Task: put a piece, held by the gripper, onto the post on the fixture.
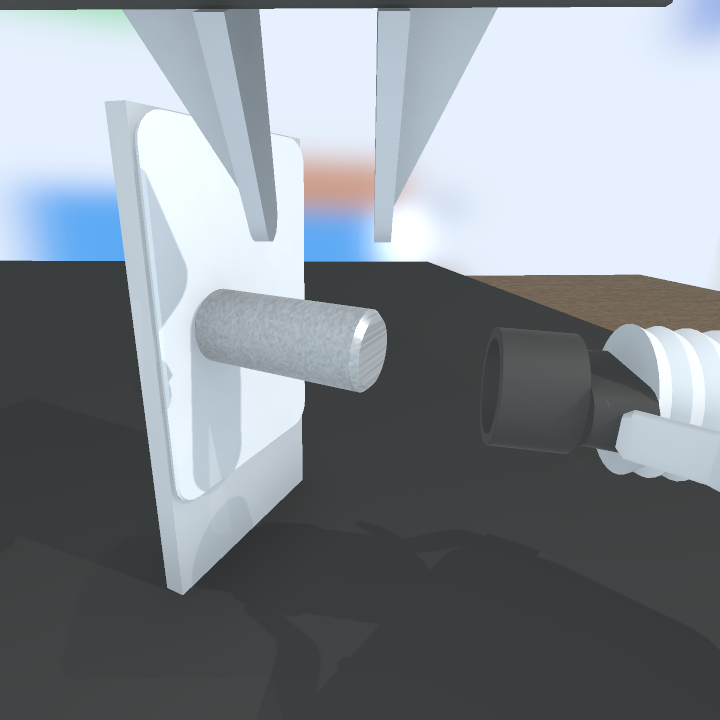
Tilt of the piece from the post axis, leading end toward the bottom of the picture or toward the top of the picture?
Down
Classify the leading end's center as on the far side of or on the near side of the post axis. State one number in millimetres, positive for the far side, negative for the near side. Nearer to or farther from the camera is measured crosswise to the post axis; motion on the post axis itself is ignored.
5
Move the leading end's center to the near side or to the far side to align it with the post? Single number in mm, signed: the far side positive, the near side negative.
-5
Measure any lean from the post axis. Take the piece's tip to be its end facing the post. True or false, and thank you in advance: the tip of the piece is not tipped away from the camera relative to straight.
True
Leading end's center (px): x=489, y=385
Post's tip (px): x=373, y=352
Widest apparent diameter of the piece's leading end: 118 px
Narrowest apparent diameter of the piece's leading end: 20 px
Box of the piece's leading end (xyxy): [479, 327, 502, 444]
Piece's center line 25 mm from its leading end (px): x=582, y=394
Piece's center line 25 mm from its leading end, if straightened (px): x=587, y=403
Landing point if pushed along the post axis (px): x=377, y=364
